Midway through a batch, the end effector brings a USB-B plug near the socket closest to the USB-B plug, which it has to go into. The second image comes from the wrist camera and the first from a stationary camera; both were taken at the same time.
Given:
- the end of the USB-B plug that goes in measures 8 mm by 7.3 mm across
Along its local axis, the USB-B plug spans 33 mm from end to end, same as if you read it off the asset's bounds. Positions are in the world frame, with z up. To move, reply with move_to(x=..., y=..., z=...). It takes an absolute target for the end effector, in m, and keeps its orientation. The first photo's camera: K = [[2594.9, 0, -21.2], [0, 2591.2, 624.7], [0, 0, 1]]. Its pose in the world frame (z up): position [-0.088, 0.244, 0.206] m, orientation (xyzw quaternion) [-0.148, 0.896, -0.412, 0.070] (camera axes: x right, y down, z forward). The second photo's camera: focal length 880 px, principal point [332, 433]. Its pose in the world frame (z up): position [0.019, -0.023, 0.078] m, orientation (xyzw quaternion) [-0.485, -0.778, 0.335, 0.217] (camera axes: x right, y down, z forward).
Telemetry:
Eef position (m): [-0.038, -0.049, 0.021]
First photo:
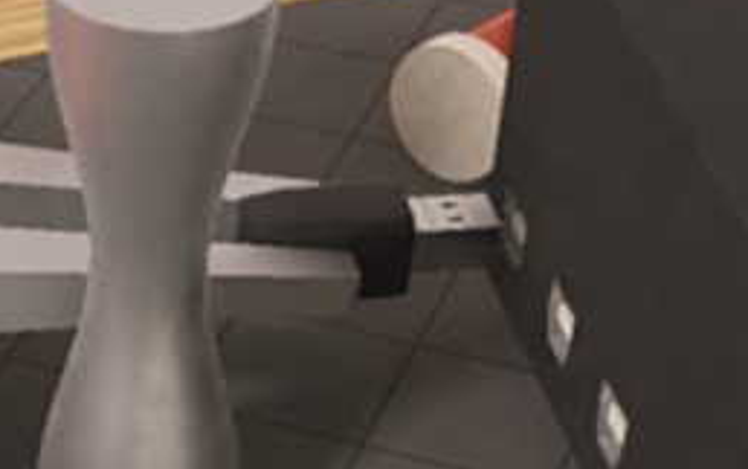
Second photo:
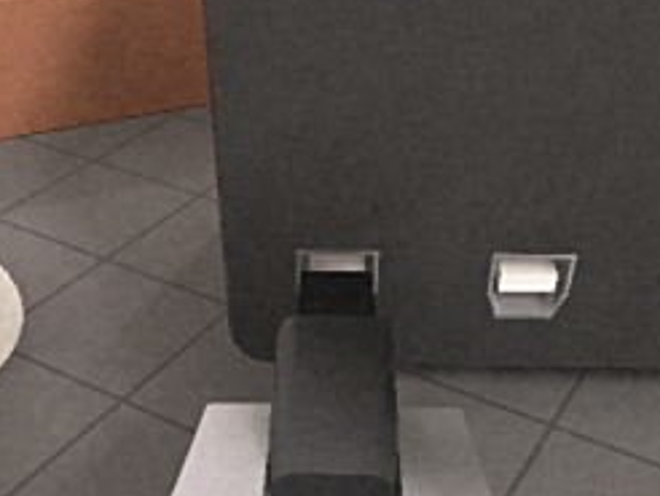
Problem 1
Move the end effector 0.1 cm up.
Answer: move_to(x=-0.038, y=-0.049, z=0.022)
